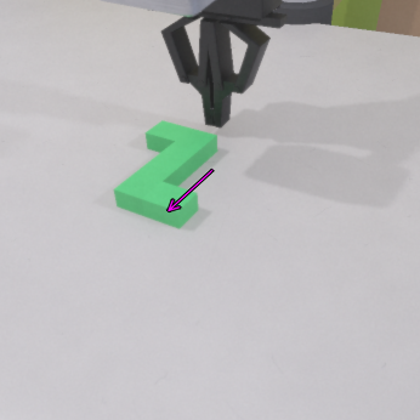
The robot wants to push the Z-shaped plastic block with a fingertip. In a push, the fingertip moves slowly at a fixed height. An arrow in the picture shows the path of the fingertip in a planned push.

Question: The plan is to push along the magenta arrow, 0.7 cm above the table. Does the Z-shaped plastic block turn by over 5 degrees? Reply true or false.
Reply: true
